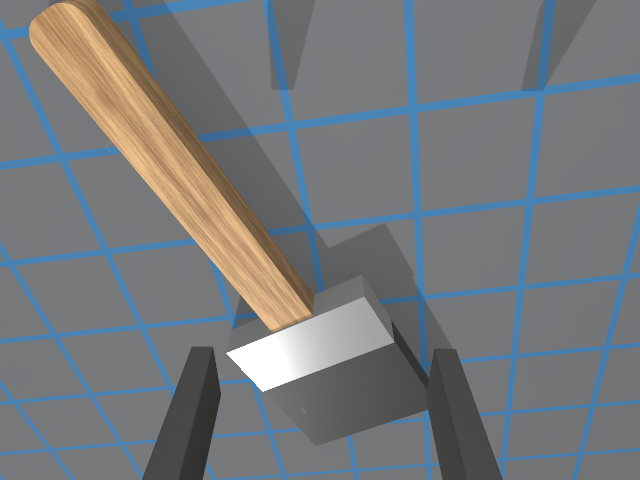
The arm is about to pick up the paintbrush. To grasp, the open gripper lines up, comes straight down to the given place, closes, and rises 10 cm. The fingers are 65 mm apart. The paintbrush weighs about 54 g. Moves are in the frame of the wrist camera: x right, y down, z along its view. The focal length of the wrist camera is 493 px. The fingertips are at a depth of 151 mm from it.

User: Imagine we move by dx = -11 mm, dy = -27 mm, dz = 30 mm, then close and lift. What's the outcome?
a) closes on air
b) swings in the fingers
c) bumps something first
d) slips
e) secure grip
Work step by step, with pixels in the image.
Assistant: Open fingertips: [204, 276] and [381, 277]
Their height above the table: 6 mm
Way in: clear.
The fingers overlap it by 7 mm from their tips.
Width at the pads: 56 mm
Once gripped, the pads press on it head-on.
Weight: about 54 g
Center of mass: [292, 312], 15 mm horizontally from the middle of where it's gripped
The pads can hold that.
Answer: e

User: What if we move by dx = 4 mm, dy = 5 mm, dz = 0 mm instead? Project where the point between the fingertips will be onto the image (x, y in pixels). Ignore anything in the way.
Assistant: [335, 389]

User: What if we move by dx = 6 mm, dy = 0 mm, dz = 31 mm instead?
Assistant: [338, 350]

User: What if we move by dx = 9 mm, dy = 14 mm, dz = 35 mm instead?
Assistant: [345, 386]

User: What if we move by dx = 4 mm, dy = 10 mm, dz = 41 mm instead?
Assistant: [332, 369]

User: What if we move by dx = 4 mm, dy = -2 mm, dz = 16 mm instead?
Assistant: [333, 355]

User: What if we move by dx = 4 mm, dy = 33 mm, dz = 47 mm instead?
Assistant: [333, 424]

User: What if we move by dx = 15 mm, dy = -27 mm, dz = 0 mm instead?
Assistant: [373, 284]
